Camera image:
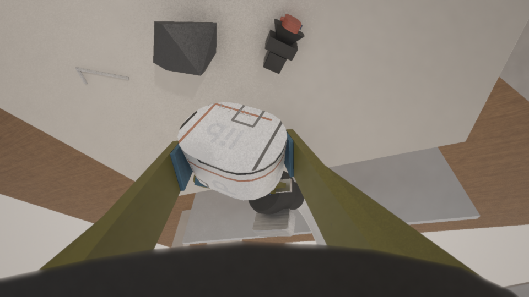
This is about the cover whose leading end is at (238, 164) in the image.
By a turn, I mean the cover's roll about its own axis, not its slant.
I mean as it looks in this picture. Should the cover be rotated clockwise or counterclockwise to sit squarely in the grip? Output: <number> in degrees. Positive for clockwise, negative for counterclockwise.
-32

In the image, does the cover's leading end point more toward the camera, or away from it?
away
